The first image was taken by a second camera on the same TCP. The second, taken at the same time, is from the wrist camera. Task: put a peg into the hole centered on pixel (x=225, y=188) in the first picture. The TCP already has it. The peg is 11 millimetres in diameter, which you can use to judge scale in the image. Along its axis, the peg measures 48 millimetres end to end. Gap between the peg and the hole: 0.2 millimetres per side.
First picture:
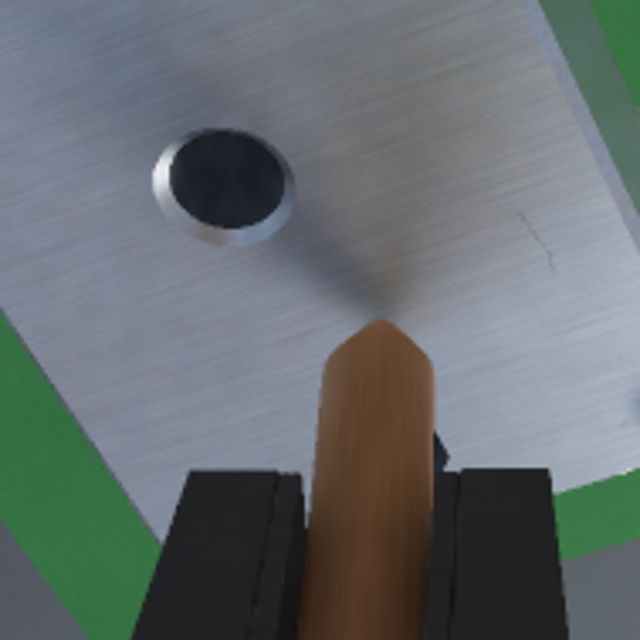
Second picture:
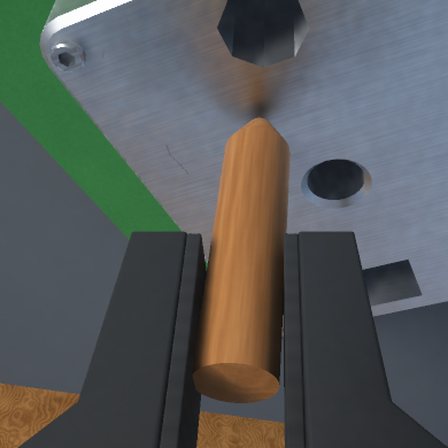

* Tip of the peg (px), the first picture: (380, 335)
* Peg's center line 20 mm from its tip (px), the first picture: (373, 472)
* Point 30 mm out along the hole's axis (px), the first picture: (167, 387)
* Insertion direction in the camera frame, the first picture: [0.01, -0.46, 0.89]
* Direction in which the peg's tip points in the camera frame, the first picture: [-0.04, -0.45, 0.89]
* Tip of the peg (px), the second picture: (260, 126)
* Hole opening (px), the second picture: (336, 184)
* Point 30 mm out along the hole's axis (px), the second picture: (347, 314)
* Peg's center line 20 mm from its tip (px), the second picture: (251, 212)
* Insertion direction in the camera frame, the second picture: [0.00, -0.76, 0.64]
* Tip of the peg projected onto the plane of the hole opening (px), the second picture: (260, 119)
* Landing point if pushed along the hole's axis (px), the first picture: (382, 322)

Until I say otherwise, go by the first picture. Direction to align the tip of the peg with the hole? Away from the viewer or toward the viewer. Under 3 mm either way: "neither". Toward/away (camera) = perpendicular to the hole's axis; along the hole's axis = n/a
Toward

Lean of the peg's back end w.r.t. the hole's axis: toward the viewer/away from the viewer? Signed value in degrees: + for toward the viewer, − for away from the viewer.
0.7

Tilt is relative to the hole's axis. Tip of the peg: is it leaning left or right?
Left.

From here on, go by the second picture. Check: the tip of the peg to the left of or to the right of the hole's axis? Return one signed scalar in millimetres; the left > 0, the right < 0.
14
